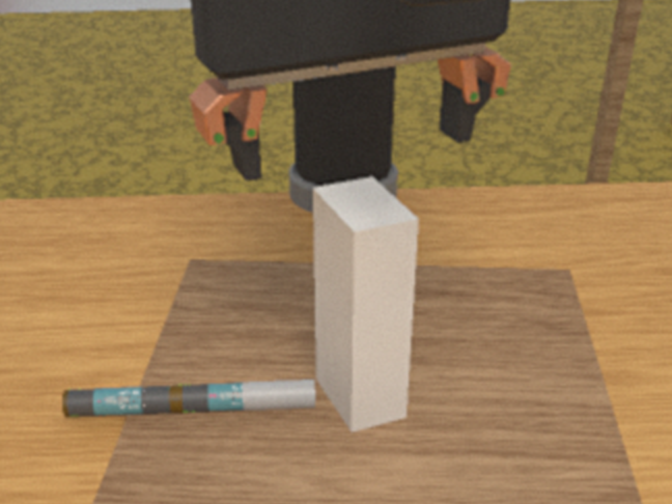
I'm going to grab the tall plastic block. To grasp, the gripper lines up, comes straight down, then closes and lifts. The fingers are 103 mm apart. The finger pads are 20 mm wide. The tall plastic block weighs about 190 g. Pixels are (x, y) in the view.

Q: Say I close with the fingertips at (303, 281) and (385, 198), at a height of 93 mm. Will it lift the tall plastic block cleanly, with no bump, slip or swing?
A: No
